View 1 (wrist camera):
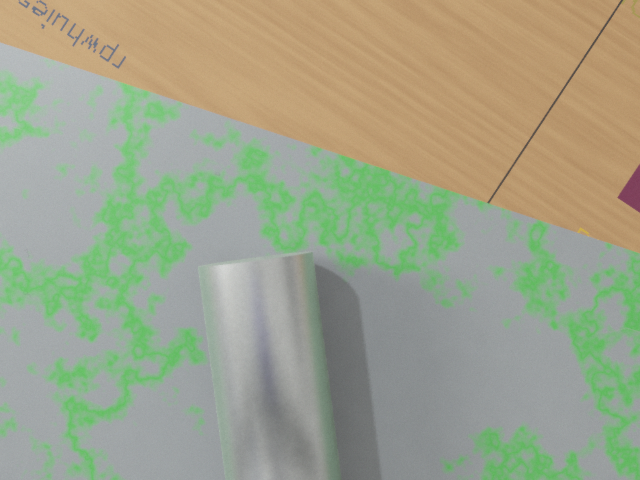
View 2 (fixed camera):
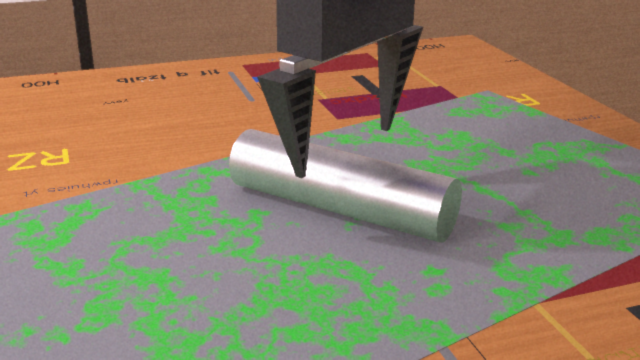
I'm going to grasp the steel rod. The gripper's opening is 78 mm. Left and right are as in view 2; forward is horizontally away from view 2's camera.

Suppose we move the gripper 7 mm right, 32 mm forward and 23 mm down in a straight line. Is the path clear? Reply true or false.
false
